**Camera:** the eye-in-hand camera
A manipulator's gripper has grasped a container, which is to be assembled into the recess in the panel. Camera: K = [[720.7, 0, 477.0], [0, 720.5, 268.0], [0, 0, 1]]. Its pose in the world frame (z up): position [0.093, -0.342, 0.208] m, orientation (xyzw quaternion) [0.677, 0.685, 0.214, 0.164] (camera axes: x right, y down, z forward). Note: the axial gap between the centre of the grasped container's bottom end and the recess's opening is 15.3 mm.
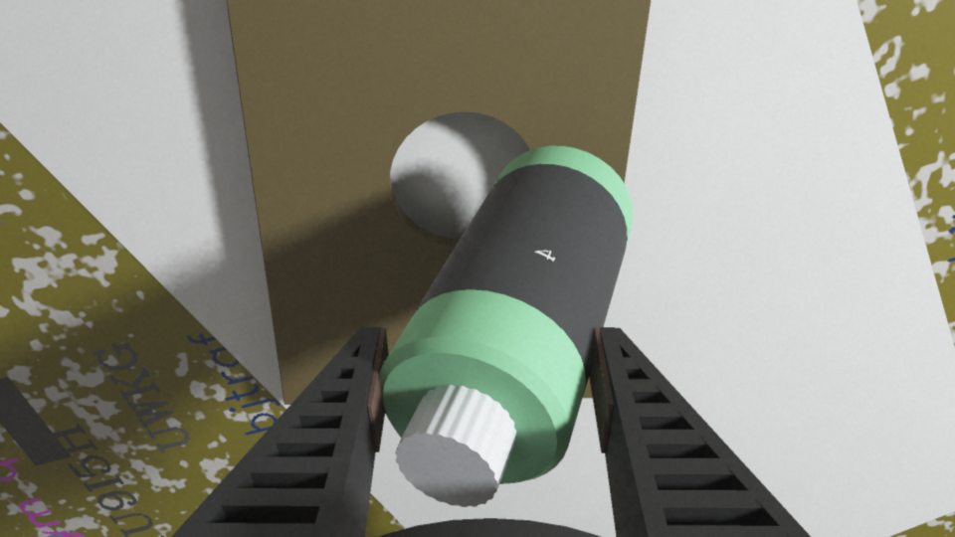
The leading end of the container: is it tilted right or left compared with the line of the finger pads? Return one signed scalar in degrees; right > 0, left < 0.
18

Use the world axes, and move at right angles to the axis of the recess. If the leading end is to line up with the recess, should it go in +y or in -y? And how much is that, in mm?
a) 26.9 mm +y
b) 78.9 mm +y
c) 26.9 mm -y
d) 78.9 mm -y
c

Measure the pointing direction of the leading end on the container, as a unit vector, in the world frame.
[-0.11, 0.37, -0.92]

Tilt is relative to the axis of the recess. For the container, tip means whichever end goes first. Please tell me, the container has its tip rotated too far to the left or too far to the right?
Too far to the right.

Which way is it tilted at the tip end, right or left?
right

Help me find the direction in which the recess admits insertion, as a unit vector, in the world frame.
[0.00, 0.00, -1.00]

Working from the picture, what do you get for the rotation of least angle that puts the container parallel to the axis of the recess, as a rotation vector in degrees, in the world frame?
[-22, -6, 0]

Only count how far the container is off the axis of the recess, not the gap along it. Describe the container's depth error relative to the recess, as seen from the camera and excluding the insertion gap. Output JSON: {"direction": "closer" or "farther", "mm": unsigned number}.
{"direction": "farther", "mm": 7.6}

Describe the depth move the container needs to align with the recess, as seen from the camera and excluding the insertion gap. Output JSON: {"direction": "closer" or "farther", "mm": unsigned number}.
{"direction": "closer", "mm": 7.6}

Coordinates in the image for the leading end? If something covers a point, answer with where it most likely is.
[563, 206]

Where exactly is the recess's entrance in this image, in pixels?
[463, 183]

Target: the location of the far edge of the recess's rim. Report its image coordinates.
[481, 245]

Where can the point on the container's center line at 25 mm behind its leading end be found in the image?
[540, 257]

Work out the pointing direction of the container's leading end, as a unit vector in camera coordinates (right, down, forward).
[0.32, -0.57, 0.76]

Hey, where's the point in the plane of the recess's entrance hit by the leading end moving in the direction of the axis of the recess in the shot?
[554, 184]
